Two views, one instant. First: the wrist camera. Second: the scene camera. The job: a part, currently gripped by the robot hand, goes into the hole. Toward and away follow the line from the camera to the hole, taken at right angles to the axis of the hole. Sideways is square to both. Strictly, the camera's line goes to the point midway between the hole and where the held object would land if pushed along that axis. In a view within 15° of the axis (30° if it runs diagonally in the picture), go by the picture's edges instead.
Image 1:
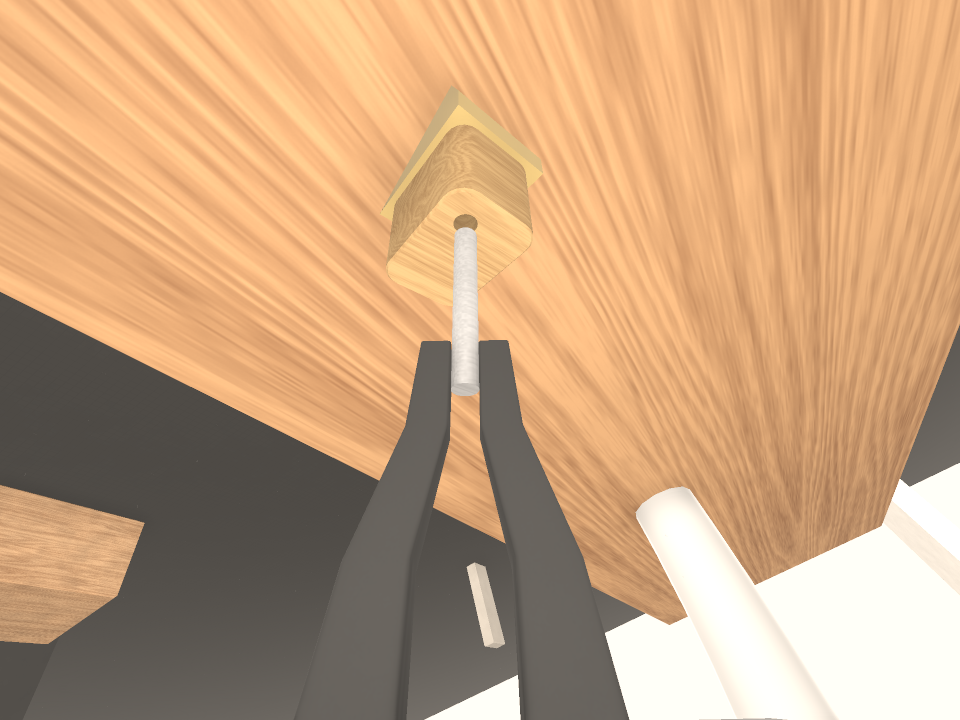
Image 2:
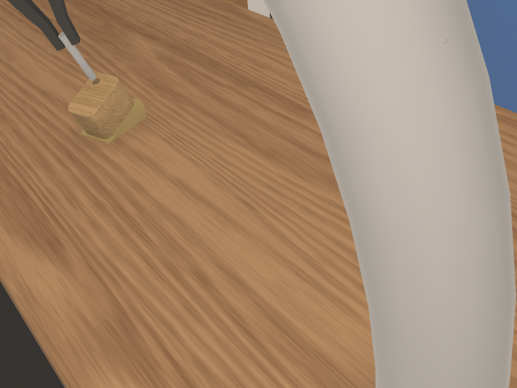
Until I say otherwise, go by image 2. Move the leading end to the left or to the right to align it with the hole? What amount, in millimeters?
0.0 mm
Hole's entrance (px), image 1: [465, 224]
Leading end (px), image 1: [465, 236]
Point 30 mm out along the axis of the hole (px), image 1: [465, 284]
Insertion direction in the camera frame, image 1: [-0.02, -0.85, 0.52]
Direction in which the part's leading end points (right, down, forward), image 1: [-0.02, -0.85, 0.52]
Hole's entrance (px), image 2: [95, 81]
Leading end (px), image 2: [93, 77]
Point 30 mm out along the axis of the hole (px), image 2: [82, 62]
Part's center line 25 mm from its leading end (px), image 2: [81, 61]
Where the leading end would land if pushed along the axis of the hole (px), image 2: [95, 81]
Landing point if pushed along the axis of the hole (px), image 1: [465, 224]
